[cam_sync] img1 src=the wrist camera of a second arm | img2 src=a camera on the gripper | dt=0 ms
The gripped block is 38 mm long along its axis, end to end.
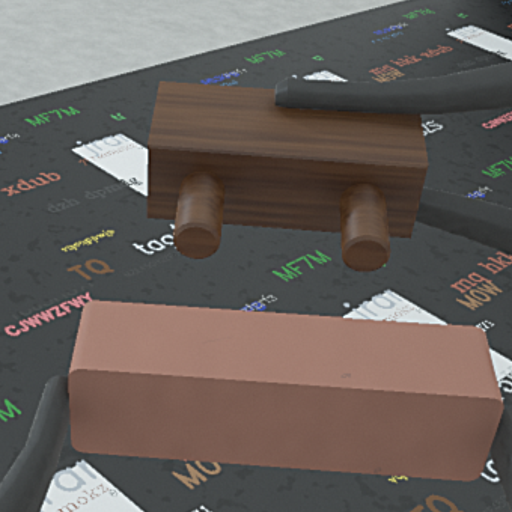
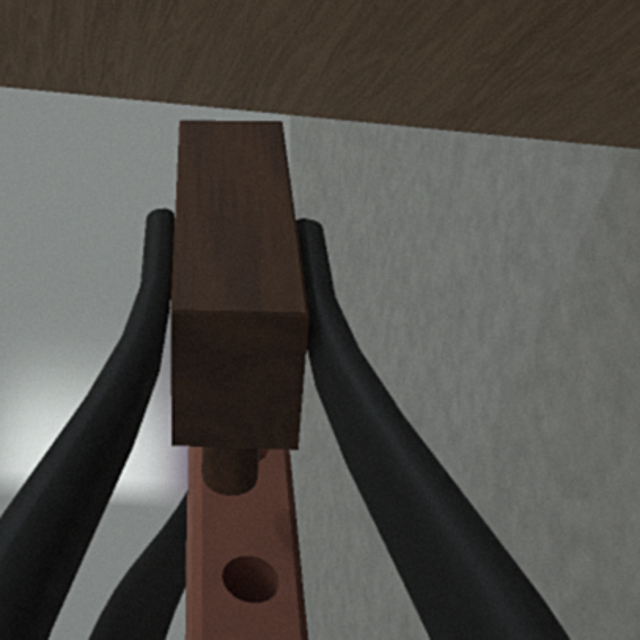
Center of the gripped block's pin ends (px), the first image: [280, 249]
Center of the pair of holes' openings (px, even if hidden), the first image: [284, 351]
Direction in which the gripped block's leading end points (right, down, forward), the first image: [-0.10, 0.69, -0.71]
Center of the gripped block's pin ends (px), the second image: [227, 407]
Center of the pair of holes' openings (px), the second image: [247, 507]
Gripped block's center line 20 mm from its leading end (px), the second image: [231, 305]
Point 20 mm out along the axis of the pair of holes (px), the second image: [260, 415]
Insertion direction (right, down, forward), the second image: [-0.04, 0.87, 0.50]
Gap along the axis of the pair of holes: 20 mm
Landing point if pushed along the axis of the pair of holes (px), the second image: [216, 500]
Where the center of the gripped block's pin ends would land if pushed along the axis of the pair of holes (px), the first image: [282, 326]

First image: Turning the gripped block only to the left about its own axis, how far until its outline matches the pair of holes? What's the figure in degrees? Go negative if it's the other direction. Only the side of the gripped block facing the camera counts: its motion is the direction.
0

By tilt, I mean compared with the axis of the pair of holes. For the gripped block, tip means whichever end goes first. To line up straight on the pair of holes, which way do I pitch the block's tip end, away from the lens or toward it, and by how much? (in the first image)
Toward the lens, 4°

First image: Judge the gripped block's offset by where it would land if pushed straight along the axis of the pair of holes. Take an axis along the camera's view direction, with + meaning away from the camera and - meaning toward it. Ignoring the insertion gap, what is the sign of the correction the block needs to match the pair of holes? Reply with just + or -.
+

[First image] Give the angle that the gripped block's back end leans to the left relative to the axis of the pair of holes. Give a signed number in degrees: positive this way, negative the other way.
-2

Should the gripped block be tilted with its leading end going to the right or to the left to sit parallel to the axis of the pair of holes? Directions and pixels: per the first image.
Right

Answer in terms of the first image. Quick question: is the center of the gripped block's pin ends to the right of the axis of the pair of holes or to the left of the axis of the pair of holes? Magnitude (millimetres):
0 mm

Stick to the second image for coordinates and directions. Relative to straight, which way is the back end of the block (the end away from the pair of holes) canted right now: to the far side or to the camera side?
Camera side

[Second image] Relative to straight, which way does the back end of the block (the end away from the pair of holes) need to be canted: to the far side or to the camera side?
Far side
